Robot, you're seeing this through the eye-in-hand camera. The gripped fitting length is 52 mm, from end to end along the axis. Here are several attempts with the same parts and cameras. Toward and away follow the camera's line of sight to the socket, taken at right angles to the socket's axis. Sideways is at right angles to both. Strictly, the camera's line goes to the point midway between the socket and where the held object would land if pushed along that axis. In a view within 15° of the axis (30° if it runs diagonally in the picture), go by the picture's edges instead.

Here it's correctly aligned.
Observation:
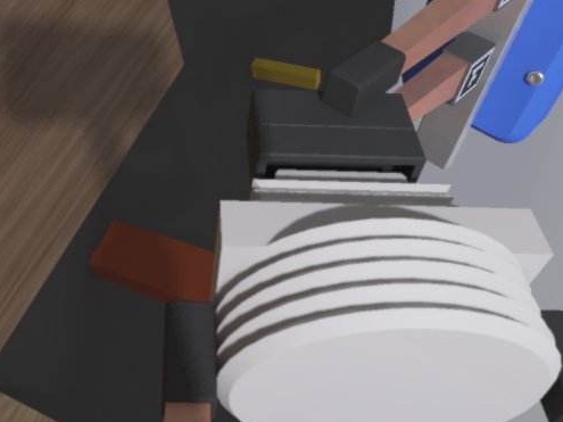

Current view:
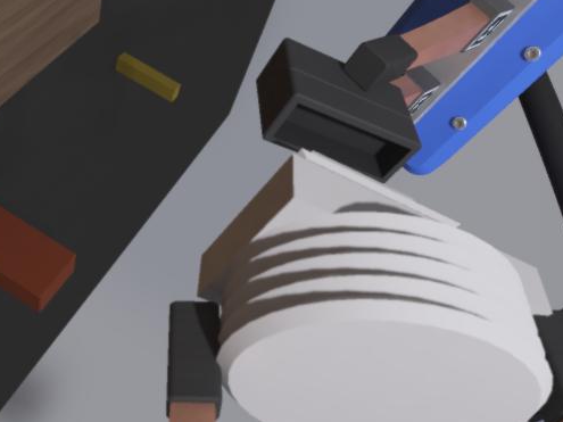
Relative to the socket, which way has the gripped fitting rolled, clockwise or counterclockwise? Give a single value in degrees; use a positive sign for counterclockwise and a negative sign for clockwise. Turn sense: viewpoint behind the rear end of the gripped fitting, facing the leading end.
-1

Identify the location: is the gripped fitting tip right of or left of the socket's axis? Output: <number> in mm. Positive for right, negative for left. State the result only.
0

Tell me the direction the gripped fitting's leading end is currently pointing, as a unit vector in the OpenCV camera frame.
[0.11, -0.74, 0.66]

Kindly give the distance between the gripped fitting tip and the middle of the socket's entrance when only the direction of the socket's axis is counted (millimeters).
14
